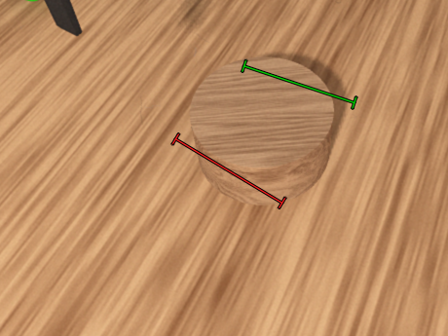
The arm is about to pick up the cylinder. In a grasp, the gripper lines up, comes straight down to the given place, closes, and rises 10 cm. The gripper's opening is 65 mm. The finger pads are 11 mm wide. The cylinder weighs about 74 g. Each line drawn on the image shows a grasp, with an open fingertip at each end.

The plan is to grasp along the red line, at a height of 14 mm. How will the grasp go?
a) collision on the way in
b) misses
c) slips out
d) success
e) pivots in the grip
c
